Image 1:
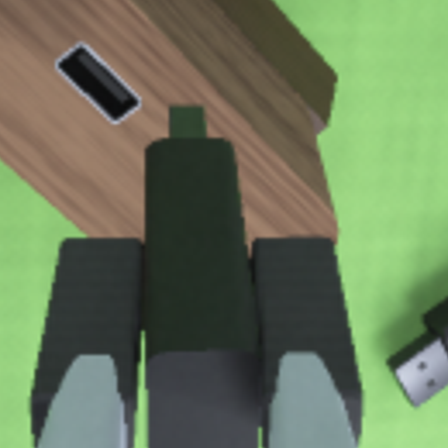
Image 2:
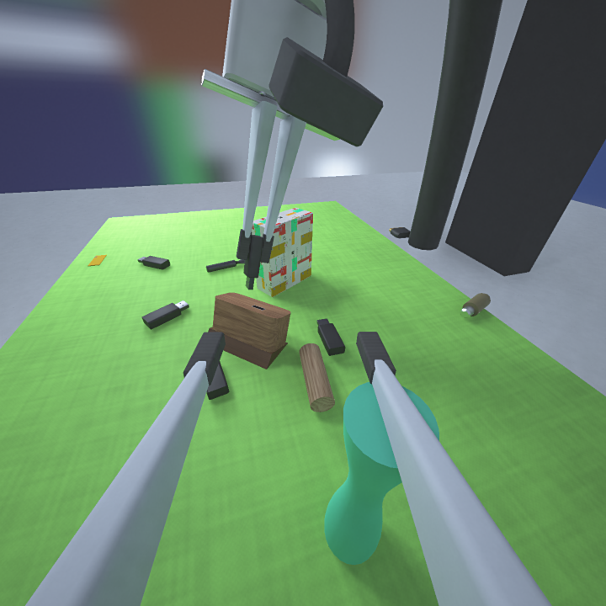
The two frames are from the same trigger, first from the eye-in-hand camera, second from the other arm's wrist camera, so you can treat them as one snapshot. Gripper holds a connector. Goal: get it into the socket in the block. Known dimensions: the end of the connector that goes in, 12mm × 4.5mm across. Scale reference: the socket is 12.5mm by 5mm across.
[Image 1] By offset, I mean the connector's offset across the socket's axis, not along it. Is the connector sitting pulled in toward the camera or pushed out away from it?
Pulled in toward the camera, 2 mm.

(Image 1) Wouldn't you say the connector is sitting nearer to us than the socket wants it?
Yes

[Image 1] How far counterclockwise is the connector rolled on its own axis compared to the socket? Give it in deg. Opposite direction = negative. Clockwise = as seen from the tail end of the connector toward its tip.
-40

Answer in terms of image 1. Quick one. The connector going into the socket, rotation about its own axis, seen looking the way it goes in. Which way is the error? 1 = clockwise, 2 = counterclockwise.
1

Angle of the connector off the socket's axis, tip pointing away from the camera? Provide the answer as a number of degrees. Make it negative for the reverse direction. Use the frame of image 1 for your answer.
0

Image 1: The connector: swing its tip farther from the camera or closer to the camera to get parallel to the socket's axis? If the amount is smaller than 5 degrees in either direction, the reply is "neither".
neither

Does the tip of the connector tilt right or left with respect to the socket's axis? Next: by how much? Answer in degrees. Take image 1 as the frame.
0 degrees
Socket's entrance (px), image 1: (98, 84)
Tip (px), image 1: (186, 144)
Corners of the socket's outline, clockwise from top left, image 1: (55, 64), (81, 43), (141, 102), (114, 122)
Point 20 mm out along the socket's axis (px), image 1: (92, 159)
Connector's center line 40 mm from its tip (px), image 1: (199, 363)
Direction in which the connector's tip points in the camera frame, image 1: [-0.08, -0.51, 0.86]
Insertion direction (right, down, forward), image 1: [-0.08, -0.51, 0.86]
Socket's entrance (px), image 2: (258, 307)
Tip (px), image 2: (249, 288)
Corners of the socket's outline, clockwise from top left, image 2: (251, 306), (254, 305), (265, 309), (262, 310)
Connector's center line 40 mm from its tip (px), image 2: (254, 244)
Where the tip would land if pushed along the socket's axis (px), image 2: (246, 308)
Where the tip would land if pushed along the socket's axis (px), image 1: (182, 72)
